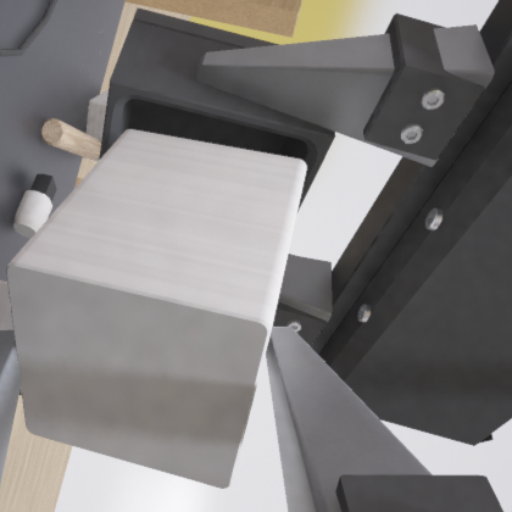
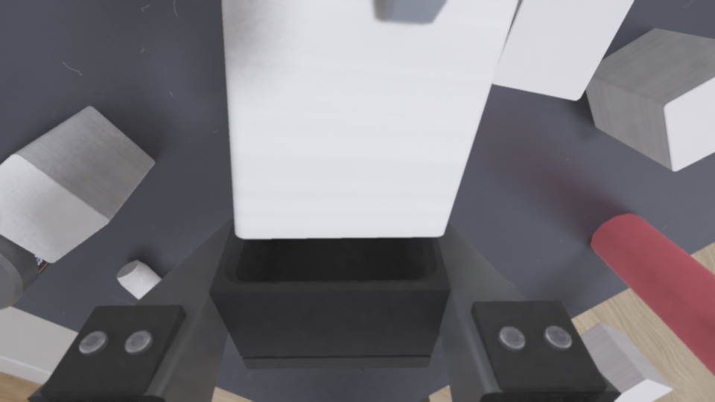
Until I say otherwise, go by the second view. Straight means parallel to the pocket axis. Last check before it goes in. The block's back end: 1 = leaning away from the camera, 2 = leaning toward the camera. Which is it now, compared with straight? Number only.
1

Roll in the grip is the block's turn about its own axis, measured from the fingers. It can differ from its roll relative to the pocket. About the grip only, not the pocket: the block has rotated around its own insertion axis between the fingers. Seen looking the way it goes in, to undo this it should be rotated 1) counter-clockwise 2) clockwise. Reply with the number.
1

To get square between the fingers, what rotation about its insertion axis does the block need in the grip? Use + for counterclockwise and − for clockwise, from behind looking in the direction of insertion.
6°

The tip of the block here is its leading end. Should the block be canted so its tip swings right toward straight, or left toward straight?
Right

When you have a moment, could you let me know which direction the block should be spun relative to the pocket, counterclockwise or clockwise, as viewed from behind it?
Clockwise

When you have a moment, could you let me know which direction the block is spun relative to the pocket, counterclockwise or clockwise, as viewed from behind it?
Counterclockwise

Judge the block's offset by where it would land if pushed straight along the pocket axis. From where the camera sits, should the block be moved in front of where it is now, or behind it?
behind

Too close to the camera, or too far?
Too close.
